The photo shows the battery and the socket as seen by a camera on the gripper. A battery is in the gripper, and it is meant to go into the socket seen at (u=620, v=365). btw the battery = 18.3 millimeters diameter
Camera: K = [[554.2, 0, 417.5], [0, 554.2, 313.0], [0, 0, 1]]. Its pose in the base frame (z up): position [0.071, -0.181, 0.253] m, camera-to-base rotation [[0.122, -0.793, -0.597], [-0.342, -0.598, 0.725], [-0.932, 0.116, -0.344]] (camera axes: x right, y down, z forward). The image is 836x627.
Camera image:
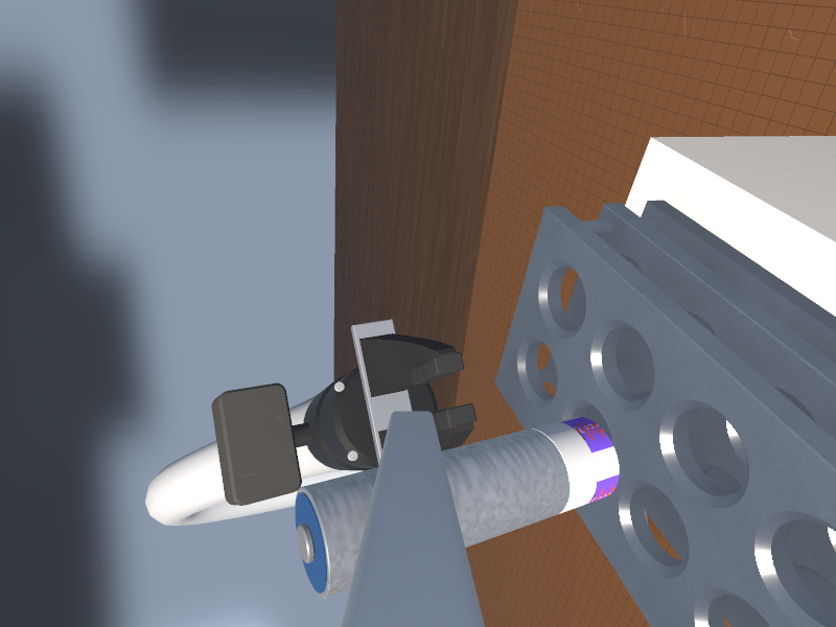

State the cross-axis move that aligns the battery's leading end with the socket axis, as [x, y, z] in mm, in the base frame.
[5.9, 19.8, 0.0]
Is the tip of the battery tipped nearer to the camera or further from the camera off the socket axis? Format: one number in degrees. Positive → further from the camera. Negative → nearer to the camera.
8
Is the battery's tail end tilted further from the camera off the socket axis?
No
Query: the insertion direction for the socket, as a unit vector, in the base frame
[0.00, 0.00, -1.00]
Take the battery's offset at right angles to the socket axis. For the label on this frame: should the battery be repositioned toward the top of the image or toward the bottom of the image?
Top
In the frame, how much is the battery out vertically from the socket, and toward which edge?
19 mm, toward the bottom edge
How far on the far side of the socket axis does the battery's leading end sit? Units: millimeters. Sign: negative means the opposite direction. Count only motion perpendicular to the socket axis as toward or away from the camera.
-7
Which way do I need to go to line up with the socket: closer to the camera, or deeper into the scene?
Deeper into the scene.
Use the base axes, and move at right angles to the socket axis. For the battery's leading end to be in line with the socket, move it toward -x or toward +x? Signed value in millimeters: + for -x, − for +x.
-6
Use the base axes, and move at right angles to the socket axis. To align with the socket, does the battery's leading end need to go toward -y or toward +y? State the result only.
+y
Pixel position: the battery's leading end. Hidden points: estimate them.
(588, 456)
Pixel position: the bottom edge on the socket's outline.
(631, 402)
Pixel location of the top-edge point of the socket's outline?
(609, 328)
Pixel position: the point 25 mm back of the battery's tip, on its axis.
(498, 484)
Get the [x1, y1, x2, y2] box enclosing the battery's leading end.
[559, 416, 620, 498]
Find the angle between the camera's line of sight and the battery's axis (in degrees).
48
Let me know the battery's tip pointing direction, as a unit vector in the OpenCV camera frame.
[0.88, -0.10, 0.47]
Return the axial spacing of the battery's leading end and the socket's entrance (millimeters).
21
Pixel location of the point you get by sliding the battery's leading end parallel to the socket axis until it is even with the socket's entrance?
(662, 438)
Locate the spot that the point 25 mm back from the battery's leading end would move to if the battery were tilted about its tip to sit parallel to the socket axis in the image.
(489, 481)
